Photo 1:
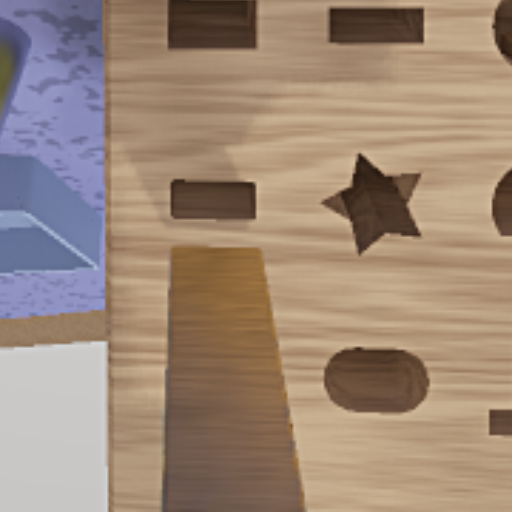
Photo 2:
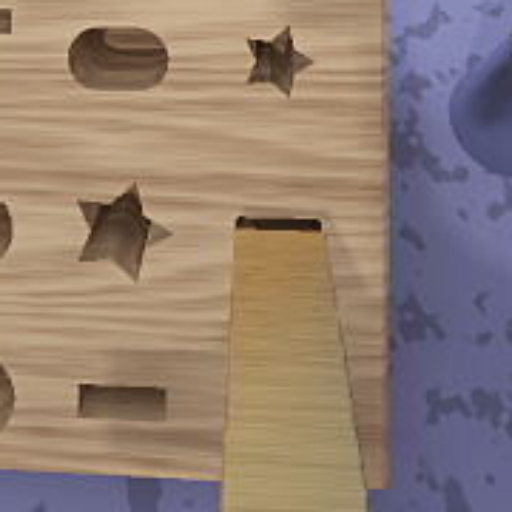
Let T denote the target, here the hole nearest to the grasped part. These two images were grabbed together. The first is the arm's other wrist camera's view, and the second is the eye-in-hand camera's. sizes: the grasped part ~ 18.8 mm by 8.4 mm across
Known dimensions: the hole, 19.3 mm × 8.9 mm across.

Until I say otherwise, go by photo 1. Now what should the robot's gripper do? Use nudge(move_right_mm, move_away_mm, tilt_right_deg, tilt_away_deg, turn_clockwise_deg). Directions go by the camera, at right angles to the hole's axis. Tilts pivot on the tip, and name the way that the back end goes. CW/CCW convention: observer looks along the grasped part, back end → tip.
nudge(0.2, -6.0, 0, 0, 0)
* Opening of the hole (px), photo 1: (213, 200)
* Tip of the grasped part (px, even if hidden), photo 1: (216, 265)
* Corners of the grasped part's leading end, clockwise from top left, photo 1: (172, 247), (259, 249), (259, 283), (173, 281)
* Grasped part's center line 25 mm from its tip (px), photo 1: (222, 355)
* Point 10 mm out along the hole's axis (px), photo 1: (214, 225)
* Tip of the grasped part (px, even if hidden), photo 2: (280, 248)
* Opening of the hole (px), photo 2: (278, 237)
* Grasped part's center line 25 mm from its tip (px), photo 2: (284, 337)
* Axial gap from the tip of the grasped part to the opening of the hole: 14.1 mm
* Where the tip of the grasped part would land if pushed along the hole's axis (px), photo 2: (277, 211)
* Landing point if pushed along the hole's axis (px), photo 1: (213, 226)
